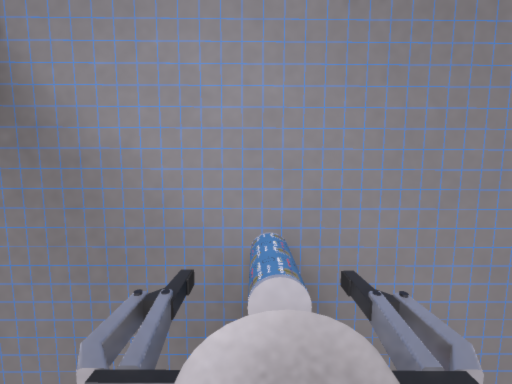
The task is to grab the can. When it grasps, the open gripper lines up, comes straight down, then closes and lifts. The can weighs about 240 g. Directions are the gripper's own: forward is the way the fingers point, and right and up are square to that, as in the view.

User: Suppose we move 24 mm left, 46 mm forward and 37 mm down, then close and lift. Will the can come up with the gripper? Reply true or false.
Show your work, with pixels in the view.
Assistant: Open fingertips: [181, 292] and [294, 293]
Their height above the table: 113 mm
Way in: a finger hits the can at [300, 300].
Answer: false
